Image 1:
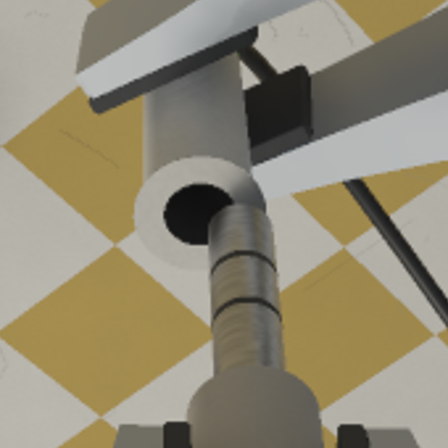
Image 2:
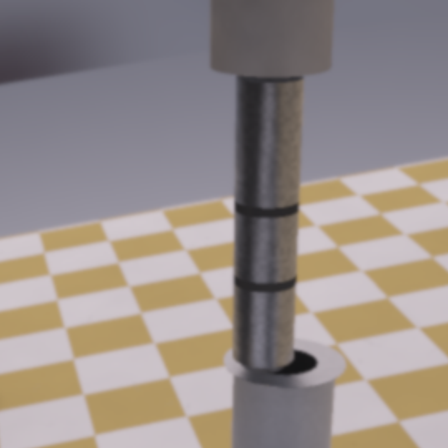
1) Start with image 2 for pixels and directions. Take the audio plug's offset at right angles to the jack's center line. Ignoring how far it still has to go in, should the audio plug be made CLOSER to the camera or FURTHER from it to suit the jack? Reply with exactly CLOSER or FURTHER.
FURTHER
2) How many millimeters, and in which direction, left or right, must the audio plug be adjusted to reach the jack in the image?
2.3 mm, right
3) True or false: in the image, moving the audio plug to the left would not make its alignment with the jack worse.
False
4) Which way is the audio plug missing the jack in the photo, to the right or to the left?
It's missing it to the left.
